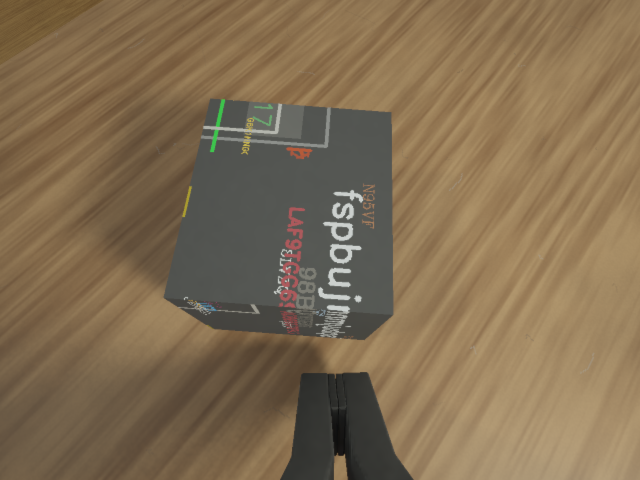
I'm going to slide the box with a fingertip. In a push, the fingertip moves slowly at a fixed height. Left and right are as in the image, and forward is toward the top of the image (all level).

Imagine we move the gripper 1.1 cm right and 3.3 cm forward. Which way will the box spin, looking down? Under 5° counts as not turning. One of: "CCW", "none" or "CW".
CCW

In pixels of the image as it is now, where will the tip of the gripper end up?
(363, 296)

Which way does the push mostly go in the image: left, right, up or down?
up

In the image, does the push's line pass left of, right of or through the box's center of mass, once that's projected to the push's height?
Right of it

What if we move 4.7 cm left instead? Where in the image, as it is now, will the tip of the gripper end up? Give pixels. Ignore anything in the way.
(190, 395)

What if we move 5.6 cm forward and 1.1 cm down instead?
(330, 250)

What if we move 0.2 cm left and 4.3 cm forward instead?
(326, 272)

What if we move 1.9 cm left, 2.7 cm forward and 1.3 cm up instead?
(278, 306)

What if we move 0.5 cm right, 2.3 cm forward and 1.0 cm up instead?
(351, 322)
